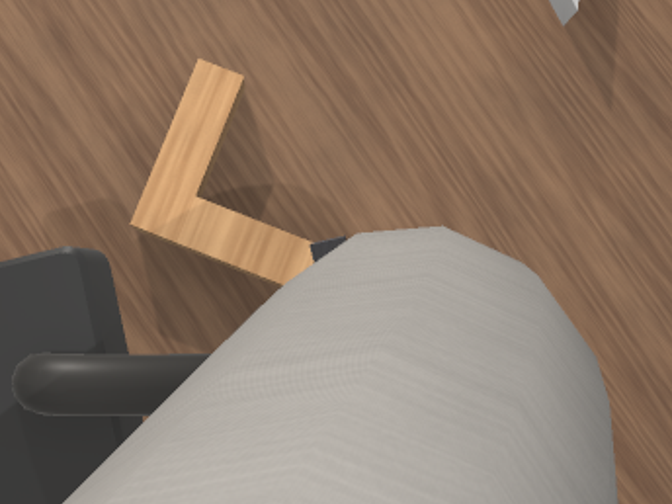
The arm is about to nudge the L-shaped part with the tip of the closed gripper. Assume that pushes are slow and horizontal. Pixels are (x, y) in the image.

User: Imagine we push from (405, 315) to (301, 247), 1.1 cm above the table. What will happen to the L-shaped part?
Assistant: It slides along with almost no turn.
